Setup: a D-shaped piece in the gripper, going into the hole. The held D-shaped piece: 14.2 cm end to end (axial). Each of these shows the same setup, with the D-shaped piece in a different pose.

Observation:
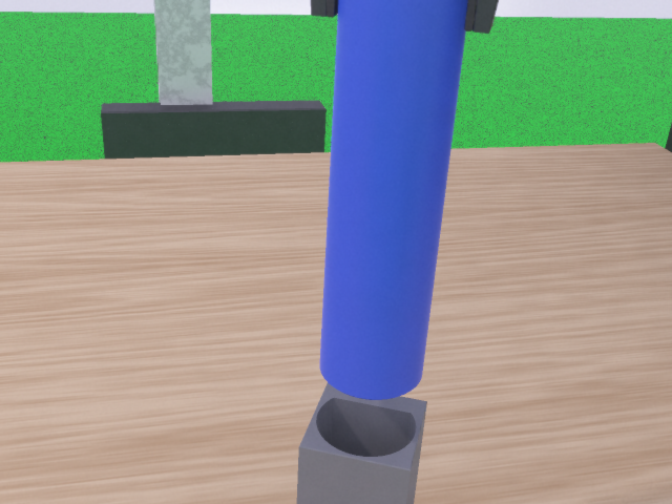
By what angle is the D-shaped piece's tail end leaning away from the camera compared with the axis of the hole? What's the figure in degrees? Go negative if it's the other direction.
0
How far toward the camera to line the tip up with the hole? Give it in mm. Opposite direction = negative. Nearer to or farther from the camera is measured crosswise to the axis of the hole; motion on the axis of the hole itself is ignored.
0
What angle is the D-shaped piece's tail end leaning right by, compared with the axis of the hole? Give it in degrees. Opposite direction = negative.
0
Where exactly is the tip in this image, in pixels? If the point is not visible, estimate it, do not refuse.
[370, 370]
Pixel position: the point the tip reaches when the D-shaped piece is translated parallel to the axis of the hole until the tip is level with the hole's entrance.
[366, 422]
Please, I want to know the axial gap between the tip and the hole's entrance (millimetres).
23

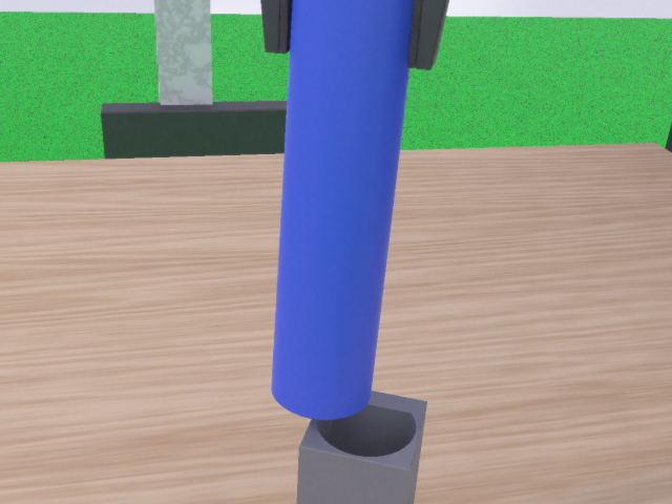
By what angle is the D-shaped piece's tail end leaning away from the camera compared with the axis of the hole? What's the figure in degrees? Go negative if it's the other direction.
3
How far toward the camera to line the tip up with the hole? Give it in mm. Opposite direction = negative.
2
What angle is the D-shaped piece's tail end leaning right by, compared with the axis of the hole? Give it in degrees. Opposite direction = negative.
1
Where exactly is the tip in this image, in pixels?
[320, 392]
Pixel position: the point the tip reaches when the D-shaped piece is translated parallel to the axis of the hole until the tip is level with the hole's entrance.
[319, 415]
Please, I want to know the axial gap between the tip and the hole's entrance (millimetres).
11

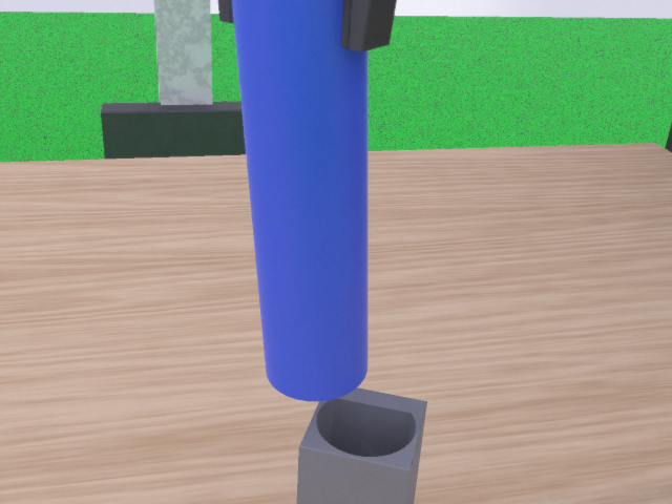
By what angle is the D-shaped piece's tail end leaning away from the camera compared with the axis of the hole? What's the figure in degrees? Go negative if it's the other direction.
-5
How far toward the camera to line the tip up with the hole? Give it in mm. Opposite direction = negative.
2
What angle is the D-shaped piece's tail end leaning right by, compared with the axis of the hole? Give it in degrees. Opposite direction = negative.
-4
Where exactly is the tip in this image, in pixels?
[316, 369]
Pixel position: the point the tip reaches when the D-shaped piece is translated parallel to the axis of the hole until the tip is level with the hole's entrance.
[314, 415]
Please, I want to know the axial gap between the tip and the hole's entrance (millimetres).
21

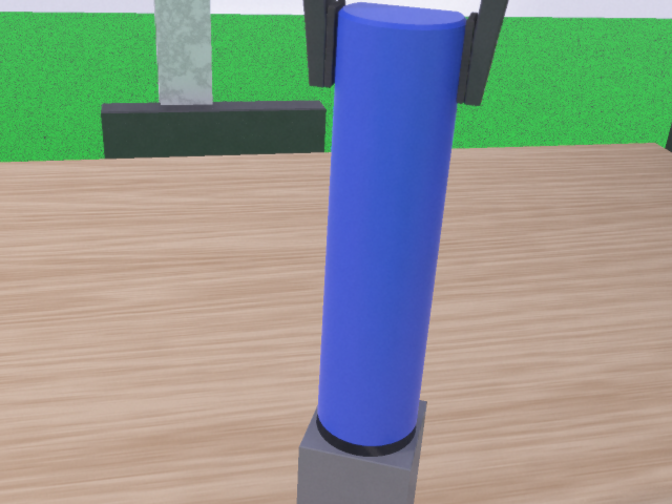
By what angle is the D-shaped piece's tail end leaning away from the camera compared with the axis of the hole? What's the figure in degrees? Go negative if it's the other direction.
0
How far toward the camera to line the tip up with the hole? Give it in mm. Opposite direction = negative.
0
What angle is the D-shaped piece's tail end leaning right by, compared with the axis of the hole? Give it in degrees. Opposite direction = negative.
0
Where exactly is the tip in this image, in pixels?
[367, 414]
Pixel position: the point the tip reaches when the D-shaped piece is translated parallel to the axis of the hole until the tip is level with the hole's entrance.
[366, 422]
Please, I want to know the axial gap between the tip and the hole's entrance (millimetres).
4

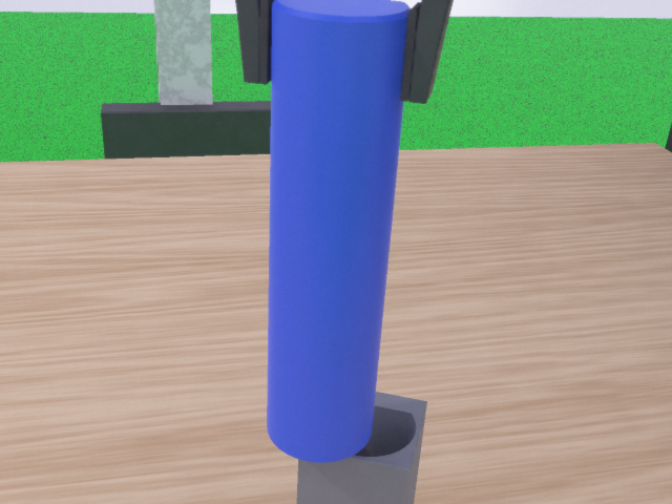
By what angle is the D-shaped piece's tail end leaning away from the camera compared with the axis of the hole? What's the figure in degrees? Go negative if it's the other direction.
-1
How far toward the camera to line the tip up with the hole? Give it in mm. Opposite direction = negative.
-15
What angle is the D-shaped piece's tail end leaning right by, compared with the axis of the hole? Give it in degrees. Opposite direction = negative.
0
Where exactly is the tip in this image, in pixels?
[319, 428]
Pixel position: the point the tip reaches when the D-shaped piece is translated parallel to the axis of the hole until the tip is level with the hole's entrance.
[318, 446]
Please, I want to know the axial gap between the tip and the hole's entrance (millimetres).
8

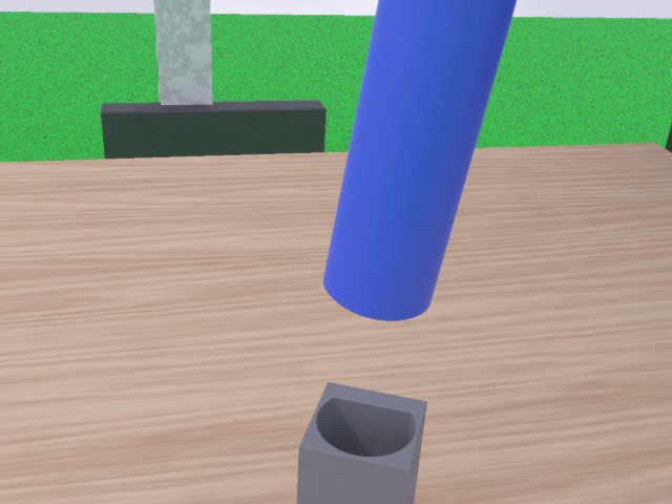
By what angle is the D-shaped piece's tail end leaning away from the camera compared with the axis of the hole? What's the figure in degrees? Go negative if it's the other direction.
-2
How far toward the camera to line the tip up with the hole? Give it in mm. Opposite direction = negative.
-3
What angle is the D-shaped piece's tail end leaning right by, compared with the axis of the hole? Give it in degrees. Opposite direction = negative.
7
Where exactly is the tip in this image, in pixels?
[376, 290]
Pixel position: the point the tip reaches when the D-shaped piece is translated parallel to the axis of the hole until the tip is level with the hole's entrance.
[364, 427]
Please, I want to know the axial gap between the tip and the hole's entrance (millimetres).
57
